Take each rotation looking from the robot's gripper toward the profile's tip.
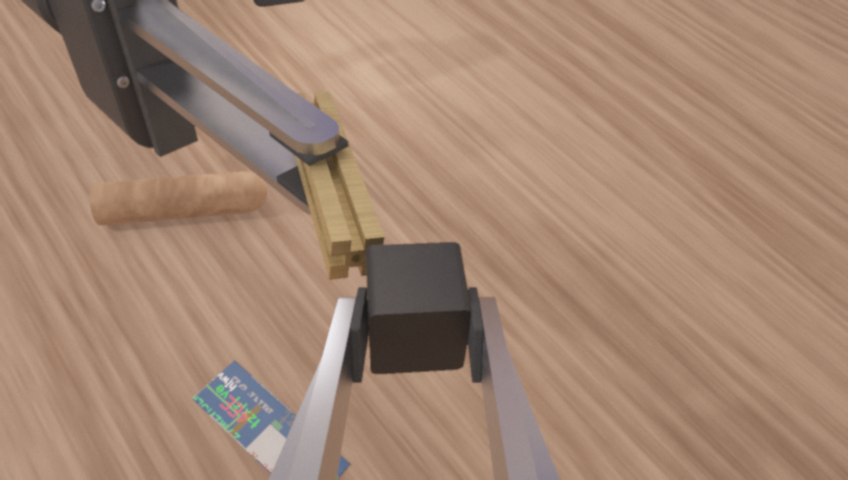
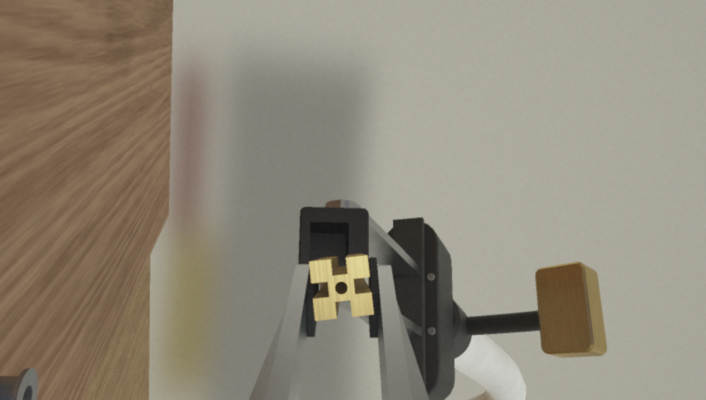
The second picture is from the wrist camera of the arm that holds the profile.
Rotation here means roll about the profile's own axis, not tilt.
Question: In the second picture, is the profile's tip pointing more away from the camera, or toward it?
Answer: away

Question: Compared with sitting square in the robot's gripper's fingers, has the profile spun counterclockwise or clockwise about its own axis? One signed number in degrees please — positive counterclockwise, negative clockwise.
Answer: 7

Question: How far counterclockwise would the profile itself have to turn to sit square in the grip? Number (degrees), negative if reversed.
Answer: -7
